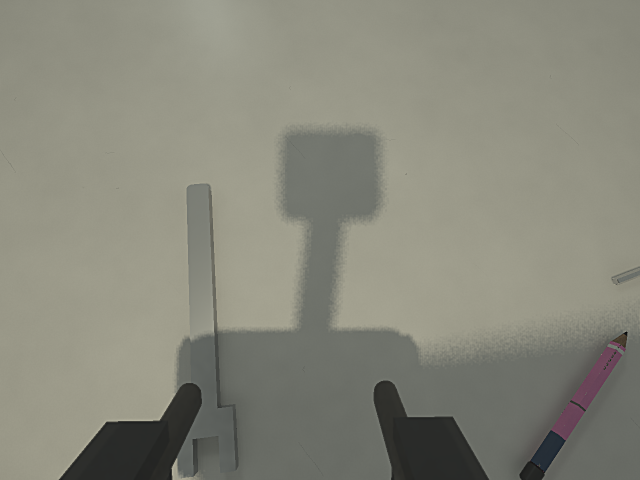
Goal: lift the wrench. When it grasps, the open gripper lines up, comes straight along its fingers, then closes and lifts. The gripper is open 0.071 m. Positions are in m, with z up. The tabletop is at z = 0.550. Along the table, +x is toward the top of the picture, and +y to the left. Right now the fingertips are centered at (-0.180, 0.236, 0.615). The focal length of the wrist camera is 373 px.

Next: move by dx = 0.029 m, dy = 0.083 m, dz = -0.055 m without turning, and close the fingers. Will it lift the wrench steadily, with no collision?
No.

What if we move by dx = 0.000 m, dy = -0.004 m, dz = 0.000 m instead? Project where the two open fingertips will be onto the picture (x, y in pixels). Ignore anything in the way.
(211, 395) and (381, 393)

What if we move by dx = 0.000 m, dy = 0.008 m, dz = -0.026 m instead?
(200, 388) and (348, 386)

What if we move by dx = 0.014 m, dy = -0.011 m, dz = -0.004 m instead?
(232, 359) and (395, 358)

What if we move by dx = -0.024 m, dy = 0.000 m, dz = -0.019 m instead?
(210, 447) and (368, 445)
